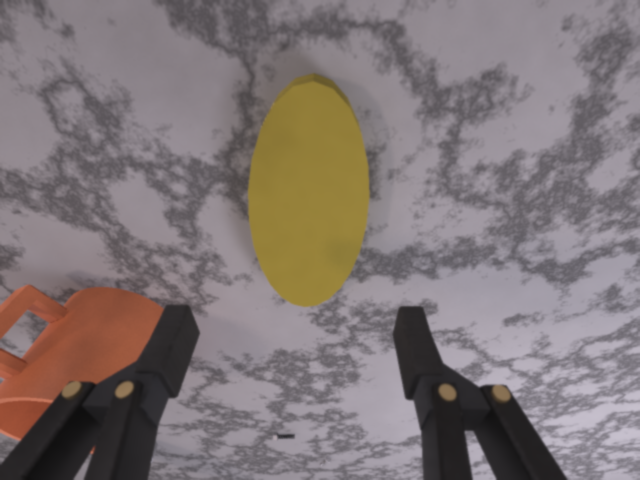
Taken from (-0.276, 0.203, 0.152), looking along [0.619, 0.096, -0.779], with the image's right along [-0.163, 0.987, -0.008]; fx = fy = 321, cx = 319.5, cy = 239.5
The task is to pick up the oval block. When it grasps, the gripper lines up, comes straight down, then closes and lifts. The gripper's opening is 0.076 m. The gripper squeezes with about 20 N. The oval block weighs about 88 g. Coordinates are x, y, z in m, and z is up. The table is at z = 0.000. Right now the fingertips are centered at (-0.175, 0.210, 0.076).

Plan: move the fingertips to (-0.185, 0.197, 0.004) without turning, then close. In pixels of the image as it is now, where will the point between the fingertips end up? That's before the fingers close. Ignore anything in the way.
(283, 195)

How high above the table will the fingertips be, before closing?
0.004 m

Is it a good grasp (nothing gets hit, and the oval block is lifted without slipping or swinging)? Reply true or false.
false

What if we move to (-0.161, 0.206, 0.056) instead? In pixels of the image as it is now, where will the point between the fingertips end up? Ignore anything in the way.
(287, 302)

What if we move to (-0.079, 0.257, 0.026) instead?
(351, 352)

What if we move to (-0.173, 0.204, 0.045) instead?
(287, 265)

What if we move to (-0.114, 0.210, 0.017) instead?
(290, 303)

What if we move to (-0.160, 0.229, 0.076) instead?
(337, 346)

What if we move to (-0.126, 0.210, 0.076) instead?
(283, 382)

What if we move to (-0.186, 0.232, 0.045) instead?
(352, 252)
